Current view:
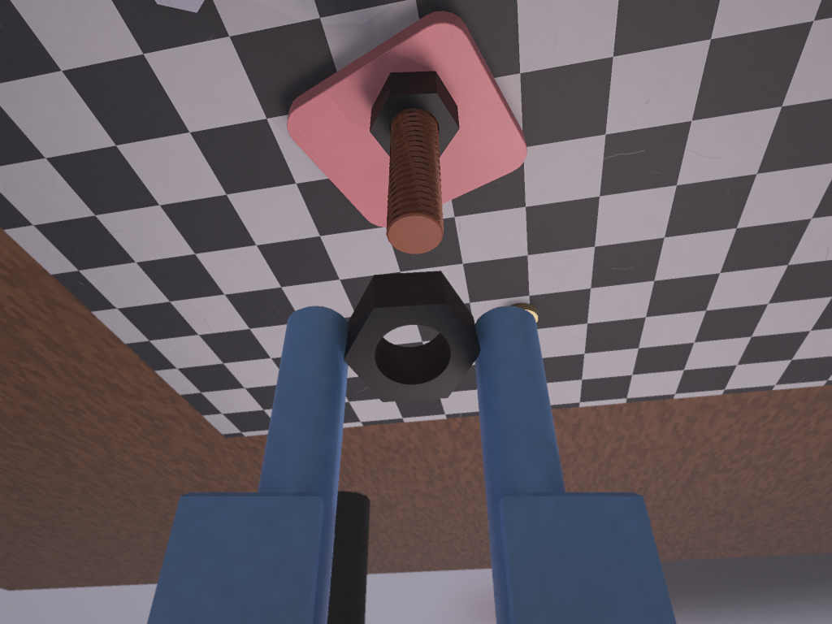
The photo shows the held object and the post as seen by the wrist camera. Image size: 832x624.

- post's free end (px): x=415, y=235
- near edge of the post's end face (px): x=415, y=215
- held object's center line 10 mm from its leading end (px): x=412, y=345
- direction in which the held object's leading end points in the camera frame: [-0.05, -0.55, 0.83]
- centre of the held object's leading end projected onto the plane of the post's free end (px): x=410, y=227
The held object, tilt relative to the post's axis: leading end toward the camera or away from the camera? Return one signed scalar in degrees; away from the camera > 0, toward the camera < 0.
18
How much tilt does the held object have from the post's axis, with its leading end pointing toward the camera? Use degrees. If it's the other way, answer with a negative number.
-18
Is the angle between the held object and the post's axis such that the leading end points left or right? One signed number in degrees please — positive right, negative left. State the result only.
-3
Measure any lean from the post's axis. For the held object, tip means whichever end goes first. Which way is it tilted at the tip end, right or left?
left
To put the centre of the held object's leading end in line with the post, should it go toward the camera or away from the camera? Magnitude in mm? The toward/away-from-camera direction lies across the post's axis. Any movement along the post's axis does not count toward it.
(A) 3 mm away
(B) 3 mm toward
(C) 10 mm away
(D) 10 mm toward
A
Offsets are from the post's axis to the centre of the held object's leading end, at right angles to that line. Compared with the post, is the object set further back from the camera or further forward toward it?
Further forward
